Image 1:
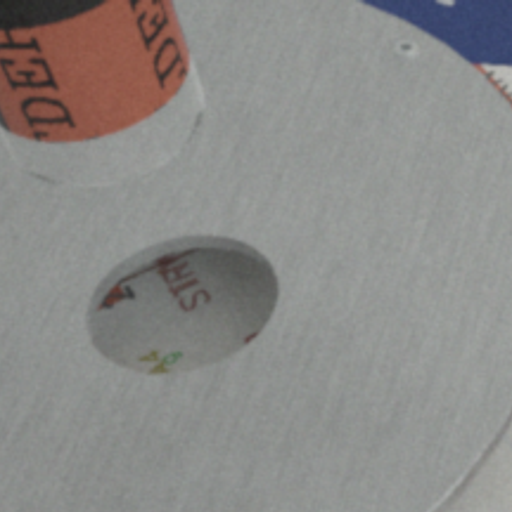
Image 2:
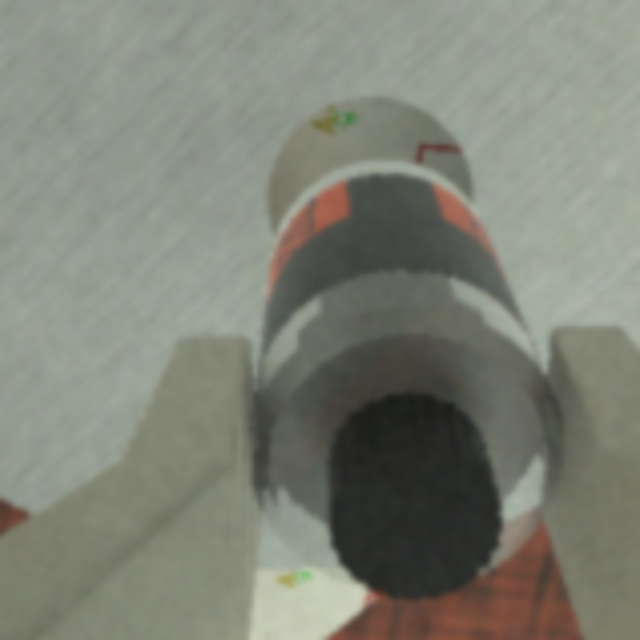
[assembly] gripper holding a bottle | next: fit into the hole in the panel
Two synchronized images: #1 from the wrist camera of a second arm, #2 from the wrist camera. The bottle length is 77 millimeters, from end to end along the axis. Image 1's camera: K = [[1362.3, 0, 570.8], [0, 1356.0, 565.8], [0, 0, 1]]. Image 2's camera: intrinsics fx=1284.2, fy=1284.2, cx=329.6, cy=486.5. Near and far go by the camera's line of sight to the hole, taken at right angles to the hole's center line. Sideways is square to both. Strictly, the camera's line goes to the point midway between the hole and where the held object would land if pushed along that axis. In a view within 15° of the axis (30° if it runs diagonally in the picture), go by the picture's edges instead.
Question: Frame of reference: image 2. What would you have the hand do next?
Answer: It's lined up and straight, so guide it straight in.
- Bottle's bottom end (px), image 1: [110, 129]
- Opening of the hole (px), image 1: [182, 301]
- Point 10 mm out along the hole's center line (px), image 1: [165, 260]
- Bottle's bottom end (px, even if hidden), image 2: [380, 266]
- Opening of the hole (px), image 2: [370, 202]
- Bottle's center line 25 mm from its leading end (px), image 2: [388, 325]
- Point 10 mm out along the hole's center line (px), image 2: [372, 218]
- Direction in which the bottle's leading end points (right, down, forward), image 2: [0.00, -0.45, 0.90]
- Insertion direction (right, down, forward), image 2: [-0.01, -0.45, 0.89]
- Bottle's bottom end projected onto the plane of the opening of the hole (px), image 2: [371, 200]
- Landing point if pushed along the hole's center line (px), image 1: [182, 300]
